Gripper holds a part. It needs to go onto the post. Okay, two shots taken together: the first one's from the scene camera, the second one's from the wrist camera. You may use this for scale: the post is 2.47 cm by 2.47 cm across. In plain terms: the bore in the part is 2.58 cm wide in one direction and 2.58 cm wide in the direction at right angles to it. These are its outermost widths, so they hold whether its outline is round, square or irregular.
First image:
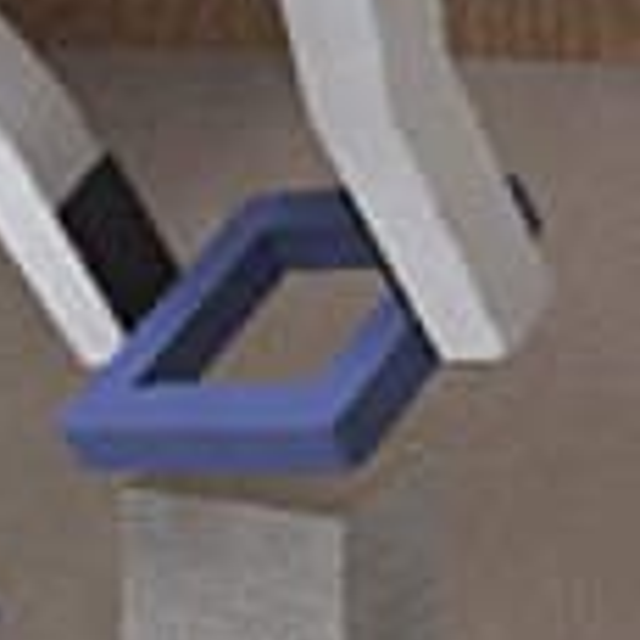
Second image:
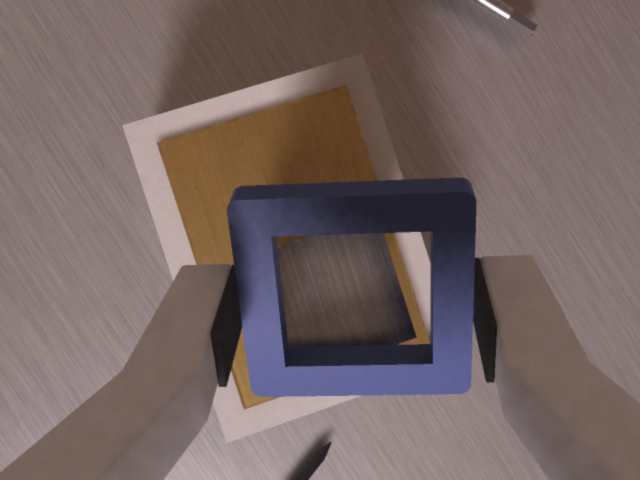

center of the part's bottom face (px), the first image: [313, 347]
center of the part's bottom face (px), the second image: [355, 284]
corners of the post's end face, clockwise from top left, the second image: [254, 255], [377, 215], [416, 337], [294, 379]
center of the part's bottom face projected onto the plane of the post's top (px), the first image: [314, 466]

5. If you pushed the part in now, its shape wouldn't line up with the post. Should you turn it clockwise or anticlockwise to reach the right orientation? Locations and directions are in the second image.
Turn it anticlockwise.

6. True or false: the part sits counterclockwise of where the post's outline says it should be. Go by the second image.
False.

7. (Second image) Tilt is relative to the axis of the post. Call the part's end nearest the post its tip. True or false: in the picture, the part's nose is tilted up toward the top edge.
True

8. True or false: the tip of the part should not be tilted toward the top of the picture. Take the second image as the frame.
True
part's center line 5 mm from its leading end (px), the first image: [292, 309]
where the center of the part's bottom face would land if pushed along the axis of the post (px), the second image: [345, 281]
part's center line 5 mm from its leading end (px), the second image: [355, 299]
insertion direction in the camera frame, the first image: [0.00, 0.99, 0.15]
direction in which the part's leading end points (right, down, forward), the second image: [0.06, -0.46, 0.88]
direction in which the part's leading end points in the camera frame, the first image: [0.44, 0.81, 0.38]
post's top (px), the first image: [283, 468]

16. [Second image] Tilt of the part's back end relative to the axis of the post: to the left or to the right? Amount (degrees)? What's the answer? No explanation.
left, 9°

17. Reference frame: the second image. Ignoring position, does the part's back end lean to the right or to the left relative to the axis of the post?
left
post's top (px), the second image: [336, 296]
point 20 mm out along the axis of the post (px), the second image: [352, 303]

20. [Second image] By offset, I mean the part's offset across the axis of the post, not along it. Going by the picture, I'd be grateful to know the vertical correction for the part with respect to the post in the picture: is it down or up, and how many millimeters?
Down, 3 mm
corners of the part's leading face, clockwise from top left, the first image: [275, 236], [550, 221], [358, 477], [77, 473]

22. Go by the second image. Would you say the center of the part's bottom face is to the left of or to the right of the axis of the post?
right

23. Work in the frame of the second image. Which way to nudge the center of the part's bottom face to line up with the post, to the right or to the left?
left
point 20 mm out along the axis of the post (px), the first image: [282, 278]

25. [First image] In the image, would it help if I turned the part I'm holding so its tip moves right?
No

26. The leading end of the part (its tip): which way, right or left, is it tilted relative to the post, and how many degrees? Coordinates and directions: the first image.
Right, 26°
